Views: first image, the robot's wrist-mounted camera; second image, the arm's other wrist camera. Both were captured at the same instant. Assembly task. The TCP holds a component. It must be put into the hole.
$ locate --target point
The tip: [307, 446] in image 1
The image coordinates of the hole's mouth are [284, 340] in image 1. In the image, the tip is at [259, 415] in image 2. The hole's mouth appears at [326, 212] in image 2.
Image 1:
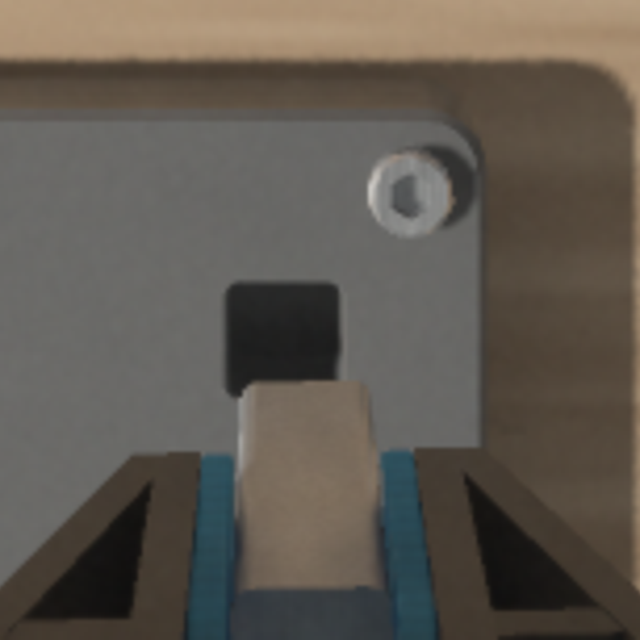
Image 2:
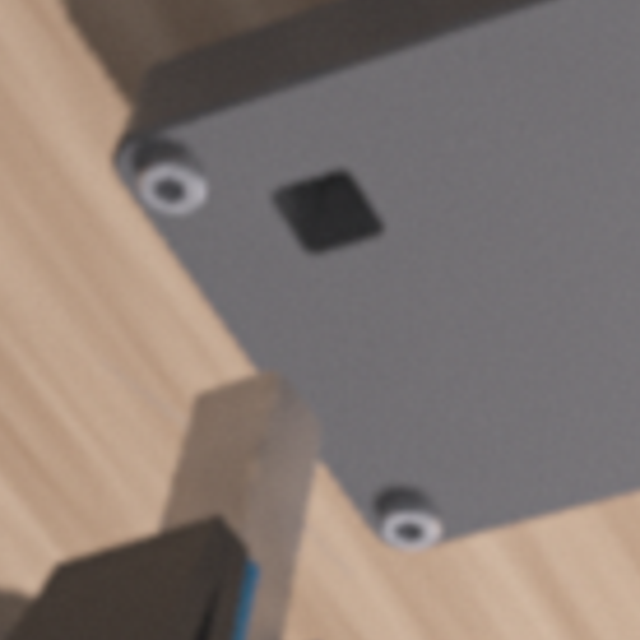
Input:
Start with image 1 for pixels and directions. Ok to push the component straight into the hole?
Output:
Not yet. Shift the component 1 mm left and 1 mm farther from the camera. Then slide it straight in.
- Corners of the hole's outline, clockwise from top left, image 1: [226, 282], [342, 282], [342, 399], [226, 399]
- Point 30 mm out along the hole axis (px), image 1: [284, 512]
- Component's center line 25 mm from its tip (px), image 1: [311, 631]
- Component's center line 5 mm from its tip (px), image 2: [246, 469]
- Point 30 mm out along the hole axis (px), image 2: [262, 502]
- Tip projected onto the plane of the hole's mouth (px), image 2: [308, 205]
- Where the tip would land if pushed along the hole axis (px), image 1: [304, 324]
